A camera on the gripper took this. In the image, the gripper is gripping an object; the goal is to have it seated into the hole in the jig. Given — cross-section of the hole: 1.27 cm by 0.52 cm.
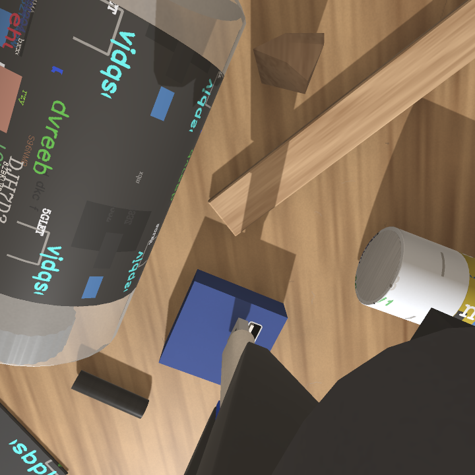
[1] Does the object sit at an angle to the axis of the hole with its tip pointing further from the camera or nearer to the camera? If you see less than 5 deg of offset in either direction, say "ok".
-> ok
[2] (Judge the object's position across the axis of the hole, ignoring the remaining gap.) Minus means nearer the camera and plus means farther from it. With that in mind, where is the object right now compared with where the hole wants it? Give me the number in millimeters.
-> -4 mm
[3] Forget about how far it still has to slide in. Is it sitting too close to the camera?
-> Yes
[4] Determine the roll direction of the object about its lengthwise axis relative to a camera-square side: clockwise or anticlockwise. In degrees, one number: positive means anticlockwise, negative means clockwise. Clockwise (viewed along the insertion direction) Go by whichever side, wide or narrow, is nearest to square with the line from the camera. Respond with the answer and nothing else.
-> -25.2
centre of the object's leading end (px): [237, 330]
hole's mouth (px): [250, 336]
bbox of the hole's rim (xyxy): [238, 322, 261, 350]
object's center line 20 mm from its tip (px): [238, 359]
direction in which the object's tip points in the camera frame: [-0.01, -0.29, 0.96]
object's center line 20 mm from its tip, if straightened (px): [238, 359]
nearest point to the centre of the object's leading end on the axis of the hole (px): [250, 338]
